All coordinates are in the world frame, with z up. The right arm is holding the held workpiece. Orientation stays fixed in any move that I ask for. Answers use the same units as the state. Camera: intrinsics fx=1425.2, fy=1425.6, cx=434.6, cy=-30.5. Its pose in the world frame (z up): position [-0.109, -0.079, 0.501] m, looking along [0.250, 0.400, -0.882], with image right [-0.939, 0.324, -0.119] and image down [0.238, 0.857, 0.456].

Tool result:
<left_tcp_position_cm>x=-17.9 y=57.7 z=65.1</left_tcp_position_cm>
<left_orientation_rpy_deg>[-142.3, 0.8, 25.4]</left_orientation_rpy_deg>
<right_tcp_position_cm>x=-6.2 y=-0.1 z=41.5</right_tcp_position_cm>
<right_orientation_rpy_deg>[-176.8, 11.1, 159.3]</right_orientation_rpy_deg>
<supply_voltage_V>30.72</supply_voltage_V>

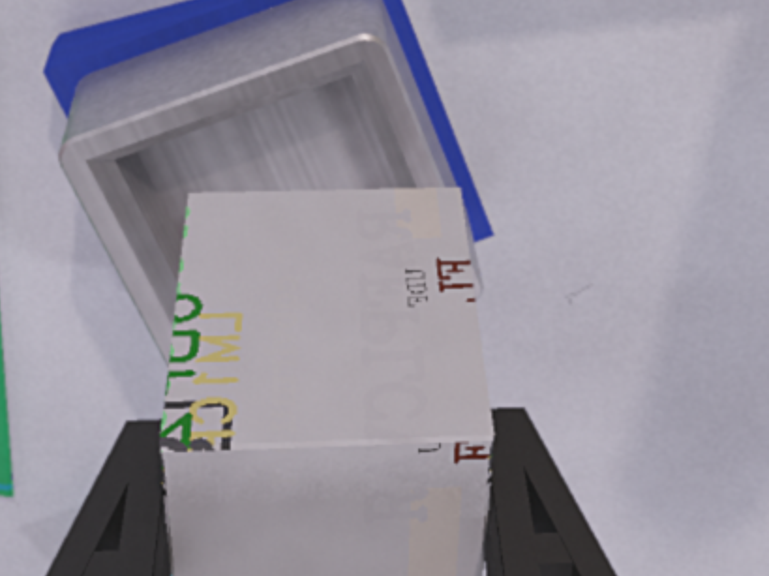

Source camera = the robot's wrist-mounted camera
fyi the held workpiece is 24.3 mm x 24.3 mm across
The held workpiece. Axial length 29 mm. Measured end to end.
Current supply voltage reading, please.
30.72 V
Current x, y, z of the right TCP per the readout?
x=-6.2 y=-0.1 z=41.5
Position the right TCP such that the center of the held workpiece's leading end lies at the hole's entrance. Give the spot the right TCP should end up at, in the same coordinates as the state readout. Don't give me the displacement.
x=-5.4 y=-0.1 z=40.3
